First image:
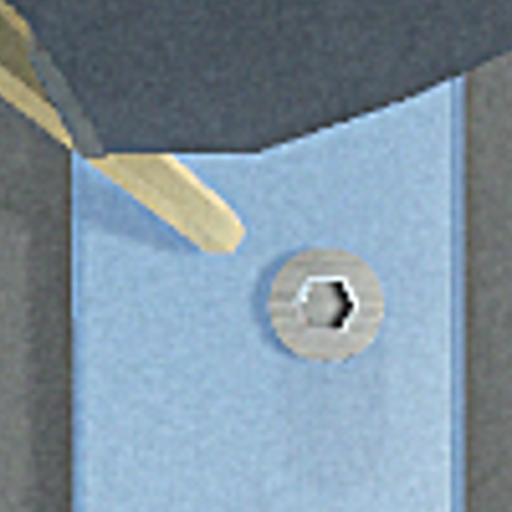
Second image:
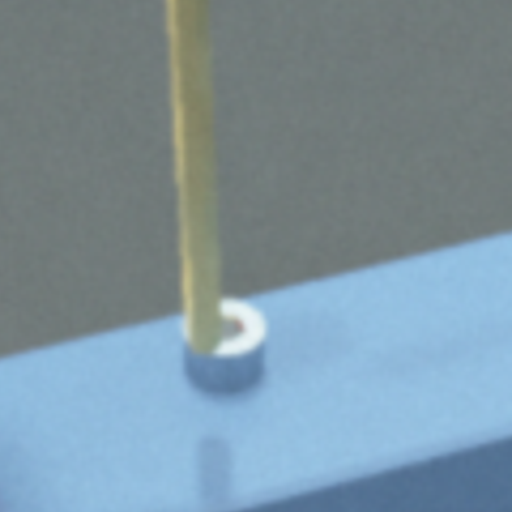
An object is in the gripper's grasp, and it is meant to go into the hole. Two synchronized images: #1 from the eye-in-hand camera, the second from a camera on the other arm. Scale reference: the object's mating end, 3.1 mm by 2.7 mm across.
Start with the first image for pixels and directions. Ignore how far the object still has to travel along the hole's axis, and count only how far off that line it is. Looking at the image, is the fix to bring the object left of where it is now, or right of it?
The fix is to bring it right.

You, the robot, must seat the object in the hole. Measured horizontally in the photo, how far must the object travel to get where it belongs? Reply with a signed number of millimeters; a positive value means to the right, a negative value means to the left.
+6.5 mm

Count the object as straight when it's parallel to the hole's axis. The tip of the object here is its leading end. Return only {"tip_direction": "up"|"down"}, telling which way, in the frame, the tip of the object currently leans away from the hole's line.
{"tip_direction": "down"}

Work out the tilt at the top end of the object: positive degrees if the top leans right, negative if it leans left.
-6°

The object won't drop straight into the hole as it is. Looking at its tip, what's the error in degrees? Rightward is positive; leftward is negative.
+6°

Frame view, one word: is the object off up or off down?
up

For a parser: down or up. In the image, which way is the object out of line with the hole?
up
